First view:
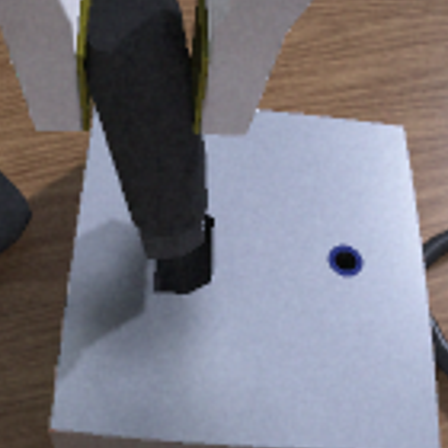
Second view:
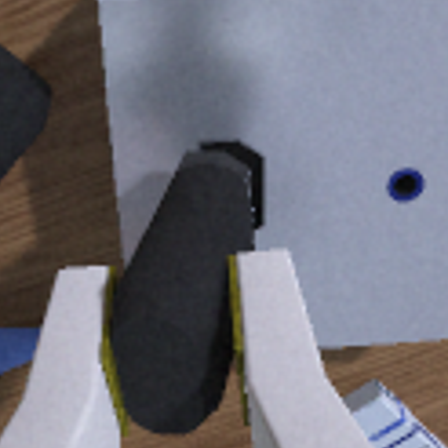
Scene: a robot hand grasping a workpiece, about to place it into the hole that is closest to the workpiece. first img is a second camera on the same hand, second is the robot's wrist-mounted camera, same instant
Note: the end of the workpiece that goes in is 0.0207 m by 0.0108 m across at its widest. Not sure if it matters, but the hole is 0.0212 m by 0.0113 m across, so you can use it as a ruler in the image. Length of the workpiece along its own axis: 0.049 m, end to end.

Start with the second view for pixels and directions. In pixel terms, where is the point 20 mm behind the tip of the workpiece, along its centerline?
[200, 262]

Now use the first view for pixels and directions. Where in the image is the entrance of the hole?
[184, 247]

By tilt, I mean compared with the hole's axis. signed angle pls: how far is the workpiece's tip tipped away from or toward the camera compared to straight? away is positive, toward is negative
-2°

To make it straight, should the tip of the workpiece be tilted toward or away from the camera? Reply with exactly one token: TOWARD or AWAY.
AWAY

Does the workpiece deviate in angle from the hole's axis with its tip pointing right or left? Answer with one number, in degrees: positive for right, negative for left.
11

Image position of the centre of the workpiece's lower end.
[176, 213]

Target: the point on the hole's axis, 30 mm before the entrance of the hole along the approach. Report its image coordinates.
[196, 154]

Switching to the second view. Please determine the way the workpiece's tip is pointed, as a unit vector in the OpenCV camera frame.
[0.11, -0.44, 0.89]

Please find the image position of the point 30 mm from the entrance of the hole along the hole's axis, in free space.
[241, 287]

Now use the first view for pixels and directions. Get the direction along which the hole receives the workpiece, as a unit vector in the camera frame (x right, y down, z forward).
[0.00, 0.42, 0.91]

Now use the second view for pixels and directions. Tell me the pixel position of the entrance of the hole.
[233, 192]

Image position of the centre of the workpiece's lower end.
[222, 203]

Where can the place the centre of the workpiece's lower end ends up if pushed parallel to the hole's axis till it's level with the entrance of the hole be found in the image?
[220, 181]

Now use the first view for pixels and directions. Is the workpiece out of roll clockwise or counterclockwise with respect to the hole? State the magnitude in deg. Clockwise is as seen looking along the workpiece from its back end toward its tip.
3° counterclockwise

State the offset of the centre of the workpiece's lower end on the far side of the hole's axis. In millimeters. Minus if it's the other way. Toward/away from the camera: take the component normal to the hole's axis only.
2

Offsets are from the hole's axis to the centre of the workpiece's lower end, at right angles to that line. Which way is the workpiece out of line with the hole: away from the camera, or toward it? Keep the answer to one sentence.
It is out of line away from the camera.

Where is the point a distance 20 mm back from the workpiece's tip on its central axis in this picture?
[160, 143]

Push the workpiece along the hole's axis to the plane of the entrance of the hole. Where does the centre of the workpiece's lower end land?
[174, 235]
